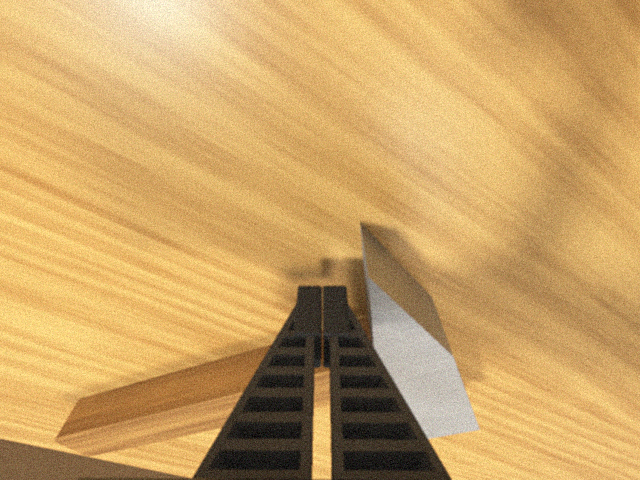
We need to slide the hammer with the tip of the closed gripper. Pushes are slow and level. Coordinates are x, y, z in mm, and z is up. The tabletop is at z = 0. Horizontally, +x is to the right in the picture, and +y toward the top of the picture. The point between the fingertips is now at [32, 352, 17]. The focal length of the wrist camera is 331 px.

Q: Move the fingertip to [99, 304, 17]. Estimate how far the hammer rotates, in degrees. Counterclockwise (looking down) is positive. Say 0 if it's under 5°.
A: -42

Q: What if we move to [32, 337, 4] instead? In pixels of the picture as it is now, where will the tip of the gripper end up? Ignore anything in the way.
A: [320, 304]

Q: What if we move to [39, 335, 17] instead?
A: [338, 333]
